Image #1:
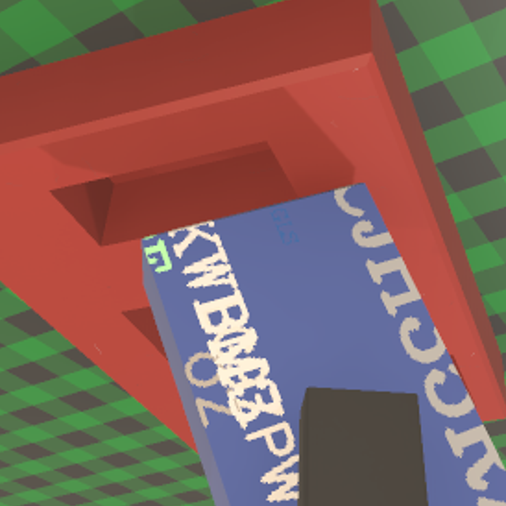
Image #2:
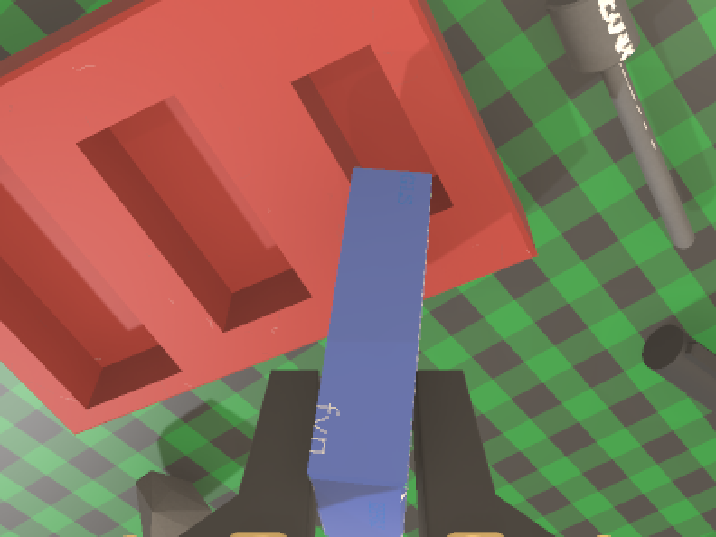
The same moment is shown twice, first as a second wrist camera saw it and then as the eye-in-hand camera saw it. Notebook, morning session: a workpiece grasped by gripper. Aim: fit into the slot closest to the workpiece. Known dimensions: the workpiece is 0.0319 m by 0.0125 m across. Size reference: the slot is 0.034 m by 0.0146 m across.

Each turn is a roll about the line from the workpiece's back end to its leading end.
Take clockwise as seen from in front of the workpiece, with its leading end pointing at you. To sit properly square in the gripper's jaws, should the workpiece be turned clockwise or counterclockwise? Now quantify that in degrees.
Counterclockwise, 1 degree
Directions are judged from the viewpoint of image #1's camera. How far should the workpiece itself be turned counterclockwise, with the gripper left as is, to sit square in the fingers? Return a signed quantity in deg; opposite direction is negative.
-1
